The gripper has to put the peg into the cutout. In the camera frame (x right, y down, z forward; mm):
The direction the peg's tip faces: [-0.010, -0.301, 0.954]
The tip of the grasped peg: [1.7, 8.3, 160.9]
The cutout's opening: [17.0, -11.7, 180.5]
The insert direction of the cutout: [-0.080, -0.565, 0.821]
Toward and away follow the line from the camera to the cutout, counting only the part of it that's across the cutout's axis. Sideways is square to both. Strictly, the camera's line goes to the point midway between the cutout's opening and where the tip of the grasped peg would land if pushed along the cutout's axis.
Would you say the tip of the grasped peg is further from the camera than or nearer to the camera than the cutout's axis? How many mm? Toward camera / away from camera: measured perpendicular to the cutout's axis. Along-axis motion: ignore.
Further, 1.6 mm
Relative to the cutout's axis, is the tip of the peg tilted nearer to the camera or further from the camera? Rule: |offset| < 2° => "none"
Further
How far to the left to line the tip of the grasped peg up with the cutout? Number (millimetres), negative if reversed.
-18.2
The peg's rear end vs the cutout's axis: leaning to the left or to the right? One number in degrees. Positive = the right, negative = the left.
0
